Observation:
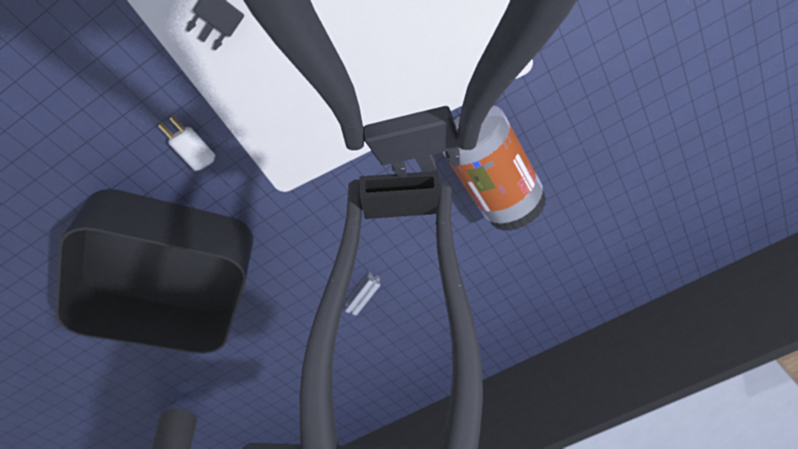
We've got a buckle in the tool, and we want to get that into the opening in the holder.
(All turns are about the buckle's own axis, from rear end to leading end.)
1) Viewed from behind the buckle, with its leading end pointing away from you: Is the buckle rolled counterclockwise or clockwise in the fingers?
counterclockwise

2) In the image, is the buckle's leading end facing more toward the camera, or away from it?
away
